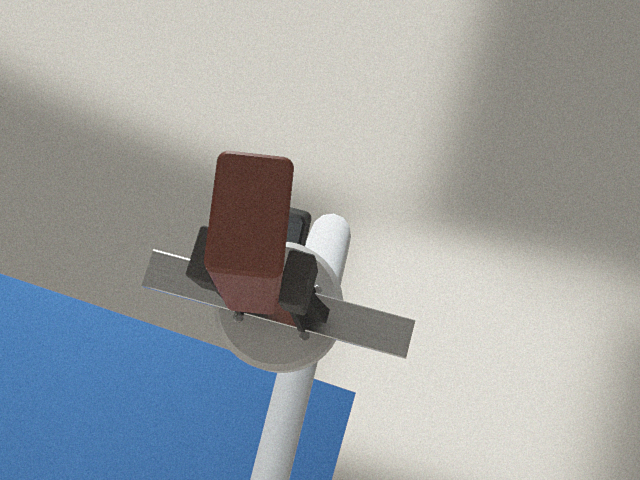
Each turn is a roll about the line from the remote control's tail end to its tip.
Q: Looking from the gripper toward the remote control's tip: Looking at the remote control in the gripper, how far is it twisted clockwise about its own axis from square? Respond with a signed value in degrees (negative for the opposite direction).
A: 10
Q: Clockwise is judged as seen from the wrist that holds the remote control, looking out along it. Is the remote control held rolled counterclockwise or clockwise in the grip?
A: Clockwise
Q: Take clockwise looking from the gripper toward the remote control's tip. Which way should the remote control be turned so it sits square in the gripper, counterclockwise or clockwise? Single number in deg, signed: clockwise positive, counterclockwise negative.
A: -10
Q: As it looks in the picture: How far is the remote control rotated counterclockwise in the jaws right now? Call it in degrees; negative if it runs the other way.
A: 10
